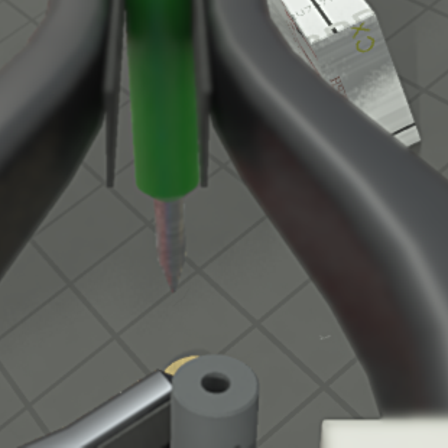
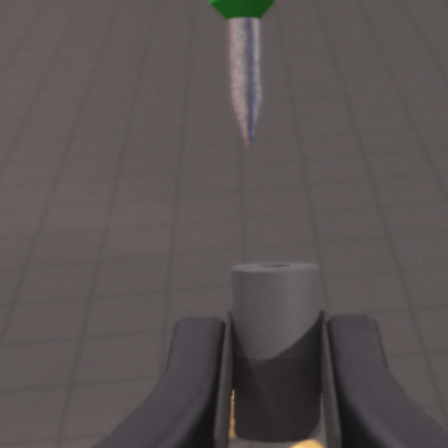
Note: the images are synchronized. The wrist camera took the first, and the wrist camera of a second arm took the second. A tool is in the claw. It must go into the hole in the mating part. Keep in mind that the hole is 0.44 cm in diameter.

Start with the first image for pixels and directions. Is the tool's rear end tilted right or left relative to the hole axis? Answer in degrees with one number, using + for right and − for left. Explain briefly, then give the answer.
Leading end at (173,291)
30 mm back along its center line: (163,99)
If it were straight, that would be at (175,99)
The difference has a component of 12.4 px left
At about 7.94 px/mm, that's 12.4 / 7.94 = 1.6 mm
Its rear end leans asin(1.6 / 30) = 3° that way, so its leading end points right
=> -3

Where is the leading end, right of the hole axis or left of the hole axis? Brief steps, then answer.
Leading end at (173,291), hole at (215,382)
Gap along the axis ≈ 16.0 mm
Pushed straight in, it lands at (172,381)
Its miss has a component of 43.5 px left
Scale that way ≈ 7.02 px/mm
Offset = 43.5 / 7.02 = 6.2 mm
=> left

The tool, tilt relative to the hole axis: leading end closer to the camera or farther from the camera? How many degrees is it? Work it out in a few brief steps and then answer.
If it were straight, the tool would be seen about 52° from end-on
It's seen about 52° from end-on
Its rear end leans 52 - 52 = 0°
=> 0°
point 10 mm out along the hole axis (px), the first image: (217,327)
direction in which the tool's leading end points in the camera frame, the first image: [0.04, 0.91, 0.42]
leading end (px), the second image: (248,147)
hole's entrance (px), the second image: (275,265)
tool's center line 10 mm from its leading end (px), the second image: (245,68)
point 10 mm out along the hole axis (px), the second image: (274,193)
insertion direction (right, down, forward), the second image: [0.01, 0.98, 0.18]
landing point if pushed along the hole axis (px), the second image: (251,268)
